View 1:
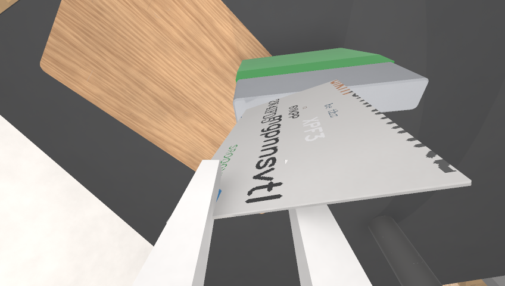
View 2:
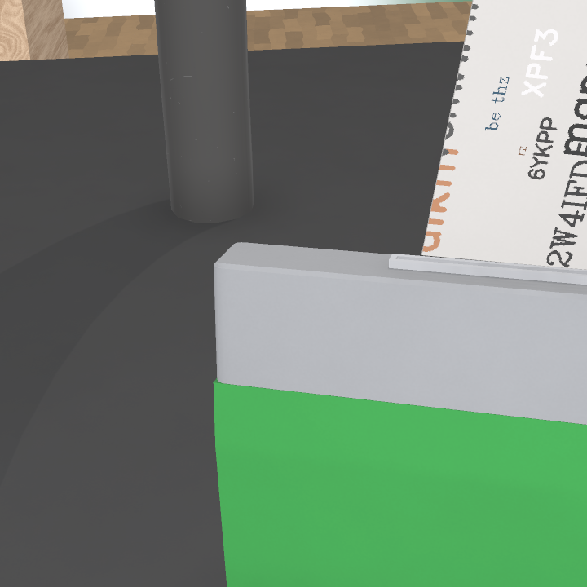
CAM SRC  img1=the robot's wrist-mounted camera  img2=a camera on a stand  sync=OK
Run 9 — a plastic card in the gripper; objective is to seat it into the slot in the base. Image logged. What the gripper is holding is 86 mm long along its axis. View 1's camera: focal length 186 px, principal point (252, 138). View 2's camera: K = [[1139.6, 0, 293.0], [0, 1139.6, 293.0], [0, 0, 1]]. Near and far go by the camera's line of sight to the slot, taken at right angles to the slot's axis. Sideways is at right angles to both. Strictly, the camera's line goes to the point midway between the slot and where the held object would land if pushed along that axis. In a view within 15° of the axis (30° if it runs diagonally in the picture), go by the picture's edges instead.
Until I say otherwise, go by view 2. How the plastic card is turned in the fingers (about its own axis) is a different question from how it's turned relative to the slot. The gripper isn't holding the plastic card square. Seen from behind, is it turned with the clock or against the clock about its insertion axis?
It's turned against the clock.
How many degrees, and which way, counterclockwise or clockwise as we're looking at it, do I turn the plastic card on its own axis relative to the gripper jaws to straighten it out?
21 degrees clockwise
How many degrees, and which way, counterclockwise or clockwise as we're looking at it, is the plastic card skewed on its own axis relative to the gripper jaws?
21 degrees counterclockwise
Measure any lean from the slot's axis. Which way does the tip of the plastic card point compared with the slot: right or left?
Left
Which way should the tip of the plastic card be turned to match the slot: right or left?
Right
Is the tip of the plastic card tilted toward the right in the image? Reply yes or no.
no
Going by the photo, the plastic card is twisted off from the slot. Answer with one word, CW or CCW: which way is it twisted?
CCW
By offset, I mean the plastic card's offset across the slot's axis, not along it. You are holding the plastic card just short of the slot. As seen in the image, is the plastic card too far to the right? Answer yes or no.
Yes
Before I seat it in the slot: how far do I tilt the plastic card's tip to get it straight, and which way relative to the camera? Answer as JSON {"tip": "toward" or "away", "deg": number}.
{"tip": "toward", "deg": 12}
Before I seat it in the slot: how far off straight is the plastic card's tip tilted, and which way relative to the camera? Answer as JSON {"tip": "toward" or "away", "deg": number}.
{"tip": "away", "deg": 12}
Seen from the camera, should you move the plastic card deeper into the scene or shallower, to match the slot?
Deeper
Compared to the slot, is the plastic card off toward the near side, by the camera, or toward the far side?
Toward the near side, 14.4 mm.
